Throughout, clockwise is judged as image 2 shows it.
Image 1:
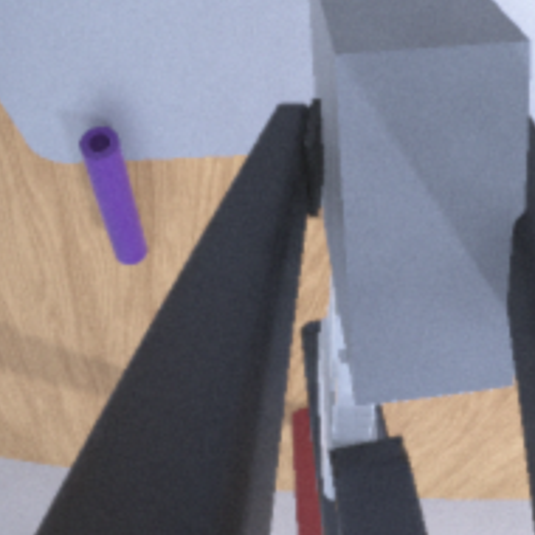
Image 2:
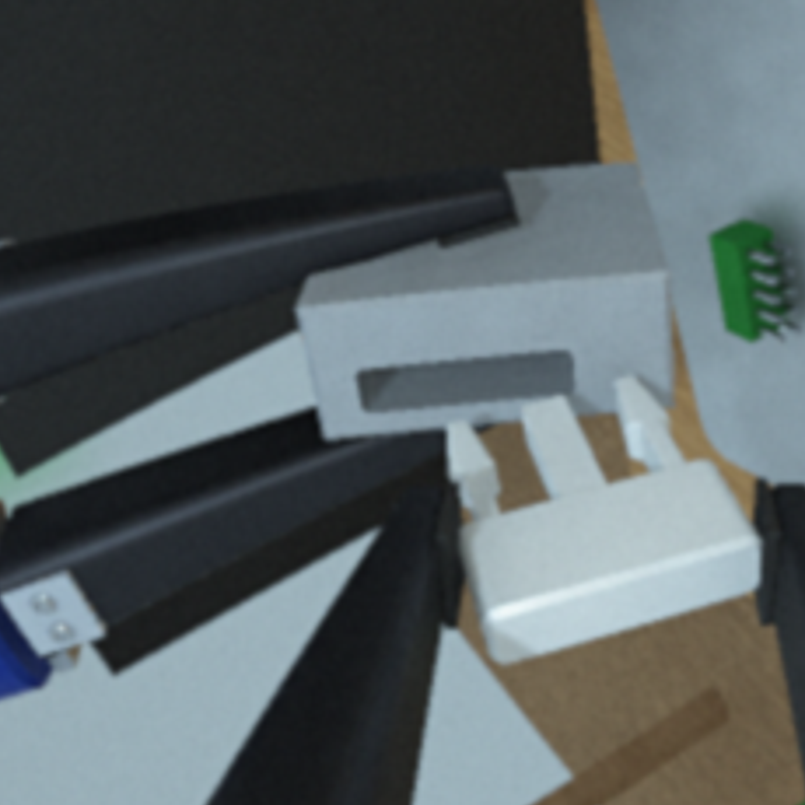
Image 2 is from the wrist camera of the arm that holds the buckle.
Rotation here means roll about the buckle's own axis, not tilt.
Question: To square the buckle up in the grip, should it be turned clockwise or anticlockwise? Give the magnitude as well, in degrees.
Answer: Clockwise, 5.8 degrees
